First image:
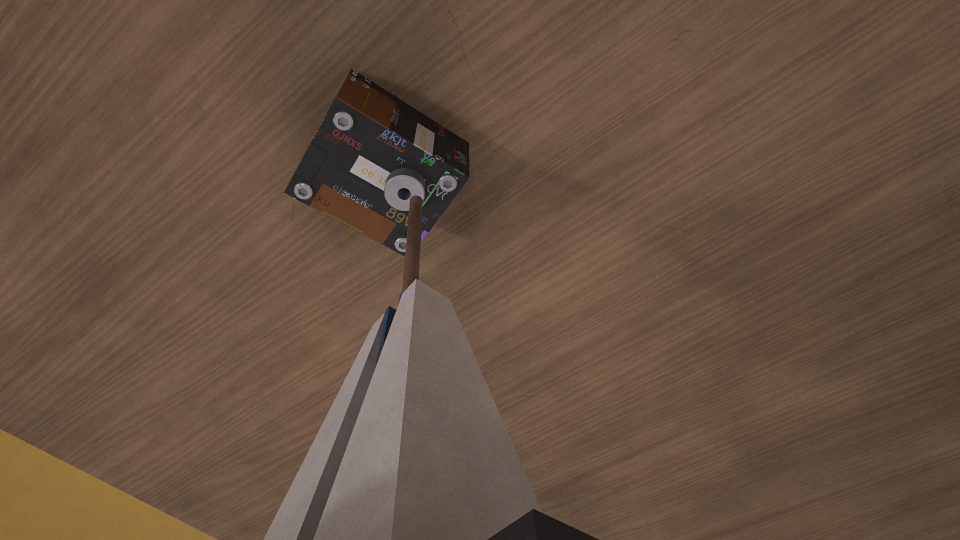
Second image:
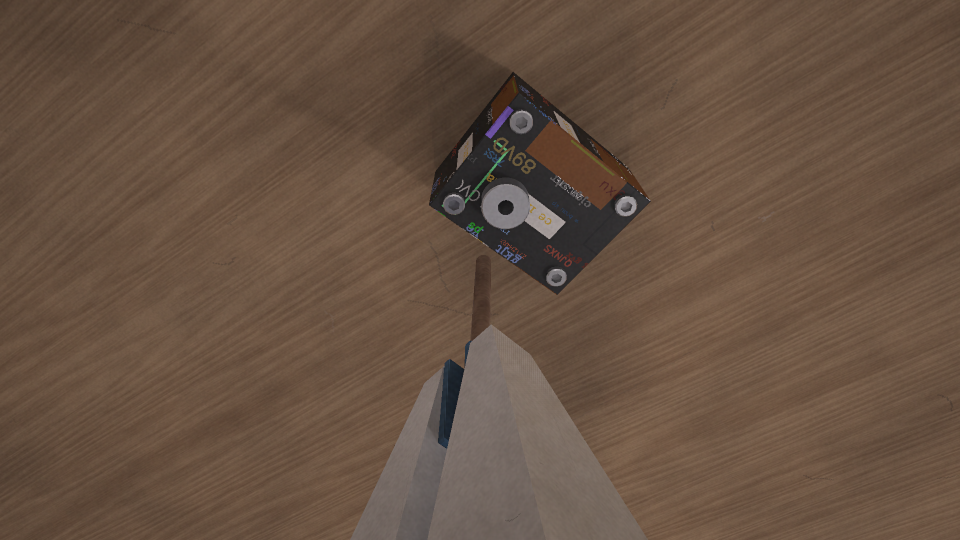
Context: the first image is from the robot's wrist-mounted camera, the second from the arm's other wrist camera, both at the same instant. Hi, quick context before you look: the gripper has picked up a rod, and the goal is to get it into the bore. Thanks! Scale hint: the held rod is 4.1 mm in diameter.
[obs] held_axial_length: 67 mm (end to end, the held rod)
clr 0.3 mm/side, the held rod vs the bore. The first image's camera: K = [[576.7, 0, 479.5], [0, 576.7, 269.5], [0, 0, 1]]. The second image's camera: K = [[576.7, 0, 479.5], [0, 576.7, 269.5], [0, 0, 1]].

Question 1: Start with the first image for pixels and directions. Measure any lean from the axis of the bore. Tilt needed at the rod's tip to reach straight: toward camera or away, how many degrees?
Away, 3°

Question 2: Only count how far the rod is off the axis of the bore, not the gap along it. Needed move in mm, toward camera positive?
-9 mm

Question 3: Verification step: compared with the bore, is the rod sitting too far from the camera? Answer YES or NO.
NO

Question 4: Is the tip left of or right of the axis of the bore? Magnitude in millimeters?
right, 4 mm

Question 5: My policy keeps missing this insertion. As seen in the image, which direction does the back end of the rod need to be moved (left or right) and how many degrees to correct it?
Left, 2 degrees

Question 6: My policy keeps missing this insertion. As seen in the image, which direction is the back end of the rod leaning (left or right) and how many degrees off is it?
Right, 2 degrees
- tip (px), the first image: (416, 201)
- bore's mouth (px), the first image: (404, 194)
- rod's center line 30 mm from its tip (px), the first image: (412, 260)
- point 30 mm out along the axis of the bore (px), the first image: (395, 241)
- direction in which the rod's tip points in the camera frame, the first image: [-0.05, -0.63, 0.77]
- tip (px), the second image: (483, 261)
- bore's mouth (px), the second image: (505, 207)
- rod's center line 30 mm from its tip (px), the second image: (481, 318)
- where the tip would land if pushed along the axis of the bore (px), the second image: (483, 230)
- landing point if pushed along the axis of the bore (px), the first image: (420, 173)
